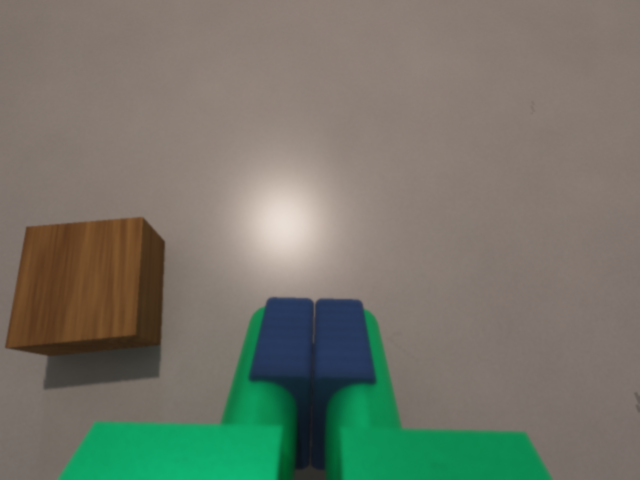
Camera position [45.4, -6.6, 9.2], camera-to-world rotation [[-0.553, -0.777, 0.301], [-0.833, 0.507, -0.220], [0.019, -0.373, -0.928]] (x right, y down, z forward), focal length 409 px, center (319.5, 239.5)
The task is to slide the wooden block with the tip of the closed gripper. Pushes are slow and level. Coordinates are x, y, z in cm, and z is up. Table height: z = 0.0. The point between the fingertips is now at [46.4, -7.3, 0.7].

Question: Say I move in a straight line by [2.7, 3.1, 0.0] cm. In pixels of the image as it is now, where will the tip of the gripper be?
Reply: [117, 309]

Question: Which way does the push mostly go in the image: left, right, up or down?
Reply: left

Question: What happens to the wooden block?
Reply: It slides, and turns clockwise by about 40° (seen from above).
